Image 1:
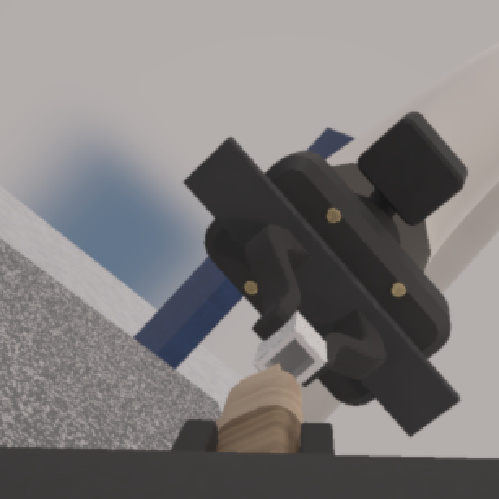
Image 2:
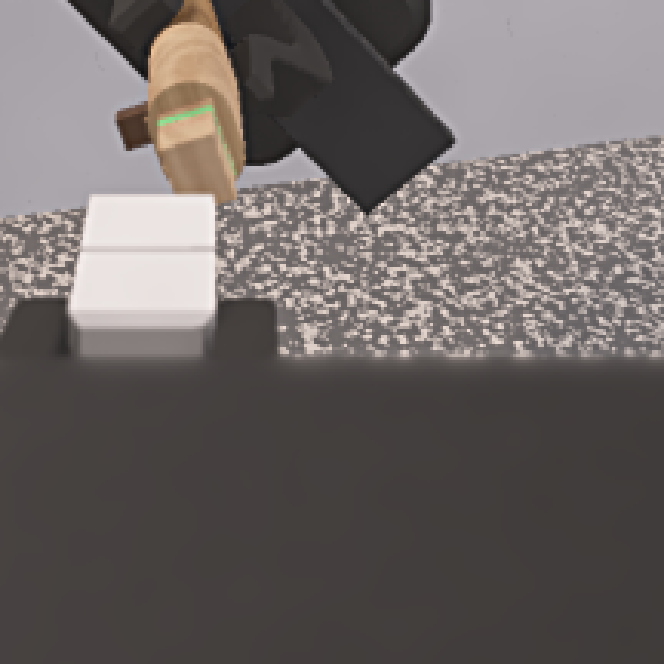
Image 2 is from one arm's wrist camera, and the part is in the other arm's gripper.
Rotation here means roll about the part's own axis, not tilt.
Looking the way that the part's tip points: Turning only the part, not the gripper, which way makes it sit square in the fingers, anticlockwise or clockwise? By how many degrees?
clockwise, 25°
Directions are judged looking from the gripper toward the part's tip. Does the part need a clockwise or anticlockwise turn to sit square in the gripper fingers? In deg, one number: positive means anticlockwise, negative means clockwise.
-25
